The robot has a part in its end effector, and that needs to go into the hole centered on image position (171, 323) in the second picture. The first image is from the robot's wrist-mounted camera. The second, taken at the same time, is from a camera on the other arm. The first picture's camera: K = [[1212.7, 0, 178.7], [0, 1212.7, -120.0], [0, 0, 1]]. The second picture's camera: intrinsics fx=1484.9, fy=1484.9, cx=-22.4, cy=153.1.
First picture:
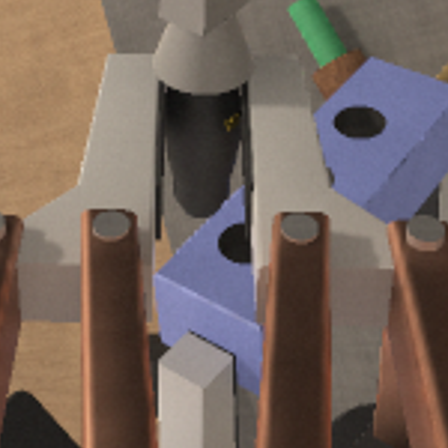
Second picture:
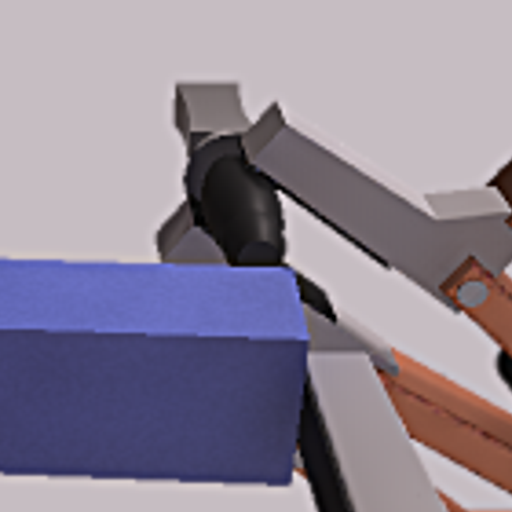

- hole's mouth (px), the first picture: (247, 242)
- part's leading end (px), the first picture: (200, 205)
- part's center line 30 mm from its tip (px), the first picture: (203, 47)
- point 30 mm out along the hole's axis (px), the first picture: (236, 102)
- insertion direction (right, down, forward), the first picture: [0.08, 0.89, 0.45]
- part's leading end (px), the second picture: (259, 258)
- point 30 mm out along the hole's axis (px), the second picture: (161, 207)
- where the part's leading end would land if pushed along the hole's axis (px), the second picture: (274, 338)
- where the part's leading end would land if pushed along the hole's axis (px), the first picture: (209, 296)
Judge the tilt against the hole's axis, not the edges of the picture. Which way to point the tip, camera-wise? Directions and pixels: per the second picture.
Away from the camera.
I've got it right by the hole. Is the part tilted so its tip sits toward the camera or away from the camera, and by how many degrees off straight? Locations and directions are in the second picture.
Tip toward the camera, 4°
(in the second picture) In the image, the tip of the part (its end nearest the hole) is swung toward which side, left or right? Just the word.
right
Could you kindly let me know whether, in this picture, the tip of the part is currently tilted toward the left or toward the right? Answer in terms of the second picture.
The tip is tilted toward the right.
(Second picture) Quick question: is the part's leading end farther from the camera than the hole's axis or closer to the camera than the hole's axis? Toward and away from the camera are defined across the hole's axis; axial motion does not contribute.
farther
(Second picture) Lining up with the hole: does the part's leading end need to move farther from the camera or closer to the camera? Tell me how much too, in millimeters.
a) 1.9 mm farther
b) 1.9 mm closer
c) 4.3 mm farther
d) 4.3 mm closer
d
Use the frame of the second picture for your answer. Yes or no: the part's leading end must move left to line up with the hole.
yes
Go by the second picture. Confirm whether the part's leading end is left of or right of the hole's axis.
right
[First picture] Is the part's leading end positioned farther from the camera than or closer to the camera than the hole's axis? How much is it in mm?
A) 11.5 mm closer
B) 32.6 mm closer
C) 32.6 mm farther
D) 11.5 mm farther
A
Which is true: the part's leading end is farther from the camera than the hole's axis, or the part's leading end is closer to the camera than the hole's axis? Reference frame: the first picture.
closer
